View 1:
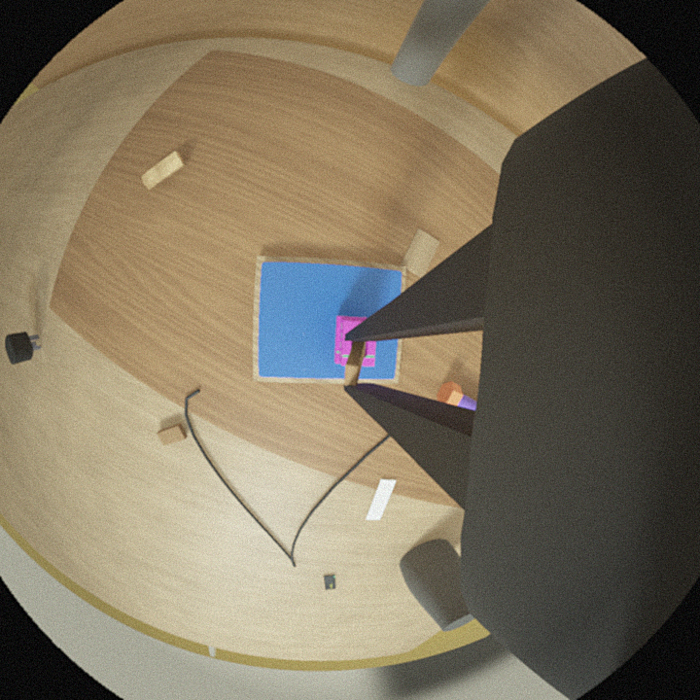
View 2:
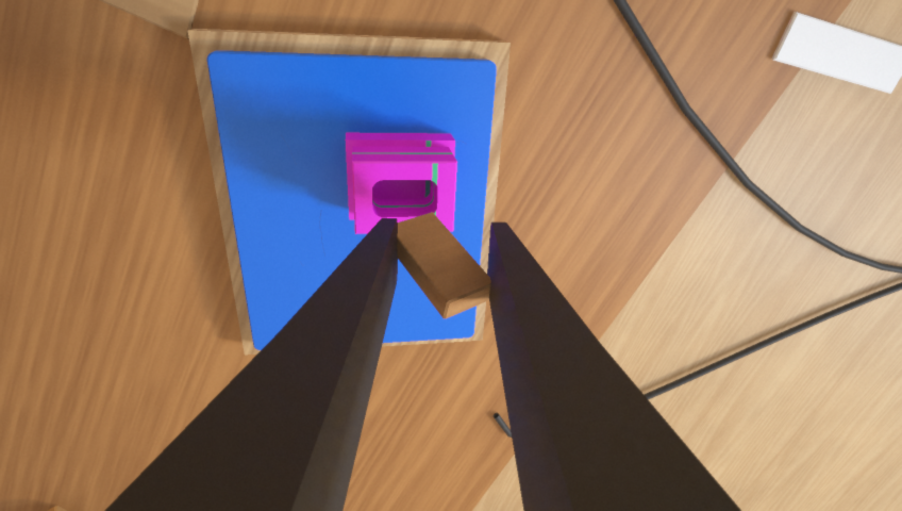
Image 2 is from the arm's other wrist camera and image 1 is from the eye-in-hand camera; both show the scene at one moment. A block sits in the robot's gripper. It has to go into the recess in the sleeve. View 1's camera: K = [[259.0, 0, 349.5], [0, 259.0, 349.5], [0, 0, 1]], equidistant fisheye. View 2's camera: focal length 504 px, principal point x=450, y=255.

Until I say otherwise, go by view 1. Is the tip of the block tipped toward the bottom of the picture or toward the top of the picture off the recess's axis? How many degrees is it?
25 degrees up
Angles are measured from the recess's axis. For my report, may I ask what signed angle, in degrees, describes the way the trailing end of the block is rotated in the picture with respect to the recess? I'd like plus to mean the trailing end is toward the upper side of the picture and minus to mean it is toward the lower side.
-25°
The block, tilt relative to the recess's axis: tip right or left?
Right
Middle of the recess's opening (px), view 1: x=359, y=343
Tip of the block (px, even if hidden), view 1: x=359, y=346
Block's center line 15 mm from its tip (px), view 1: x=355, y=360
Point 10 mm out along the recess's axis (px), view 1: x=362, y=345
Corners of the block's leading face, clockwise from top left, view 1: x=355, y=336, x=365, y=337, x=363, y=355, x=354, y=354
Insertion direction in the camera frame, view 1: [-0.17, -0.15, 0.97]
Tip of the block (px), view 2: x=409, y=226
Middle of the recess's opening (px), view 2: x=405, y=198
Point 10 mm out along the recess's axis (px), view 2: x=408, y=212
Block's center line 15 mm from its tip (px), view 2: x=439, y=263
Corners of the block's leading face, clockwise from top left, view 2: x=388, y=225, x=431, y=212, x=428, y=228, x=386, y=241
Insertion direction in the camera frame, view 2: [-0.16, -0.46, 0.87]
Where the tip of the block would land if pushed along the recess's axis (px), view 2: x=404, y=207
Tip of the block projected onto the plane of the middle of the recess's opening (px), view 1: x=355, y=343
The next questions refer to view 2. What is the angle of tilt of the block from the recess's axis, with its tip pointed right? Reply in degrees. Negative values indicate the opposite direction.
-21
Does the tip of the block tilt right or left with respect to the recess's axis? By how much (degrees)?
21 degrees left
